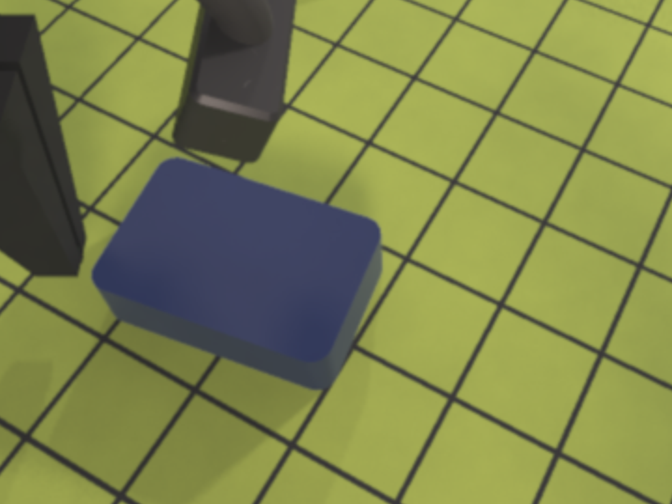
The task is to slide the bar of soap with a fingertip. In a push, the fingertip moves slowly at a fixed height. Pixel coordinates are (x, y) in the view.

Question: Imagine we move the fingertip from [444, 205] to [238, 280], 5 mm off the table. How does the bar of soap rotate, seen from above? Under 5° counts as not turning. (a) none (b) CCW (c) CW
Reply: c
